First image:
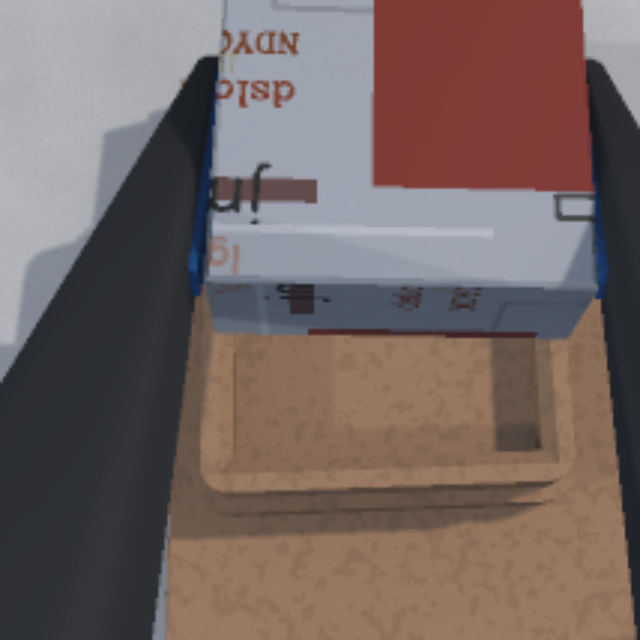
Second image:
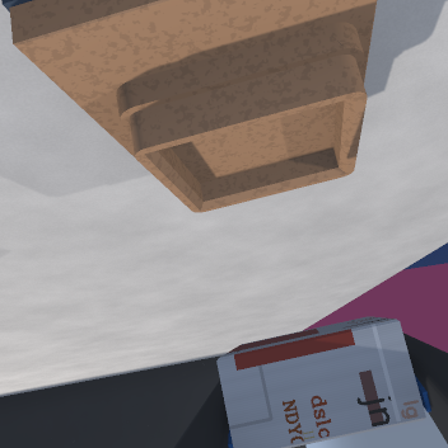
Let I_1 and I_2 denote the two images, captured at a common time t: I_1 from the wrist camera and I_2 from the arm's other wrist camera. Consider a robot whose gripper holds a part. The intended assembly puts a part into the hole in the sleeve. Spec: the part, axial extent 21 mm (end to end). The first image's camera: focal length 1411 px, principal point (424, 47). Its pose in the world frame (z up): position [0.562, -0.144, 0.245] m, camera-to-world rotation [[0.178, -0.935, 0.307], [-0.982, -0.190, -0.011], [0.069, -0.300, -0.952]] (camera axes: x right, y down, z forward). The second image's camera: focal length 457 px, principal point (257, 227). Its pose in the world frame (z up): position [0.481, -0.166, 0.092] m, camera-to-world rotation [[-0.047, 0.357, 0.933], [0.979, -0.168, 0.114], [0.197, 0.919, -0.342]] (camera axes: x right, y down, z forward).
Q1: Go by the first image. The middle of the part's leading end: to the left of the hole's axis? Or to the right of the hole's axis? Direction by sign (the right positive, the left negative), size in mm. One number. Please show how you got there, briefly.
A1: Leading end at (394, 173), hole at (384, 299)
Gap along the axis ≈ 45.6 mm
Pushed straight in, it lands at (380, 266)
Its miss has a component of 4.8 px to the left
Scale that way ≈ 6.73 px/mm
Offset = 4.8 / 6.73 = 0.7 mm
Answer: -0.7
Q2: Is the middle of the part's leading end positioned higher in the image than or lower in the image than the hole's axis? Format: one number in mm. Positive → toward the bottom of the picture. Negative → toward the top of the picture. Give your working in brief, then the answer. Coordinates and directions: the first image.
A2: Leading end at (394, 173), hole at (384, 299)
Gap along the axis ≈ 45.6 mm
Pushed straight in, it lands at (380, 266)
Its miss has a component of 32.4 px toward the top of the picture
Scale that way ≈ 6.64 px/mm
Offset = 32.4 / 6.64 = 4.9 mm
Answer: -4.9
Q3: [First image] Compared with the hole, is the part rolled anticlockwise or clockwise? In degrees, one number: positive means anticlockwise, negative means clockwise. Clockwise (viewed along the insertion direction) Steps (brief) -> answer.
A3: Across its leading end, its midline runs from (231, 169) to (555, 177)
Matched to the hole, that would run from (231, 176) to (554, 170)
So it's rolled about 2° clockwise
Answer: -2
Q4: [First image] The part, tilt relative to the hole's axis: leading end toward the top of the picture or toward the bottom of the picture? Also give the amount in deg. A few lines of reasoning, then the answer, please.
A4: Leading end at (394, 173)
20 mm back along its center line: (403, 105)
If it were straight, that would be at (403, 116)
The difference has a component of 11.1 px toward the top of the picture
At about 8.8 px/mm, that's 11.1 / 8.8 = 1.3 mm
Its rear end leans asin(1.3 / 20) = 4° that way, so its leading end points toward the bottom of the picture
Answer: down, 4 degrees
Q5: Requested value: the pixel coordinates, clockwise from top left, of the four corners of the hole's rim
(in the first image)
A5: (235, 158), (523, 153), (544, 448), (231, 459)
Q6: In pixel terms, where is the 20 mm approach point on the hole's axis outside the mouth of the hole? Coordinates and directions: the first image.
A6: (390, 266)
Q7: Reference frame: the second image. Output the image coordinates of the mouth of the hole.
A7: (262, 165)
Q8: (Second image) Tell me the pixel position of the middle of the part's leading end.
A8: (305, 333)
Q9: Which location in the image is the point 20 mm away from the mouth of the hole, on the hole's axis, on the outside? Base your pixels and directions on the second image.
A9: (279, 235)
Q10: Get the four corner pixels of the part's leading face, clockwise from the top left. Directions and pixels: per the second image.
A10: (218, 357), (240, 344), (368, 316), (395, 319)
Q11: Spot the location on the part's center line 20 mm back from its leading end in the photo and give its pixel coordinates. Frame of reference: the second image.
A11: (324, 414)
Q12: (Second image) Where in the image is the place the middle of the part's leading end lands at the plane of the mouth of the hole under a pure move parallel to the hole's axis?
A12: (266, 171)
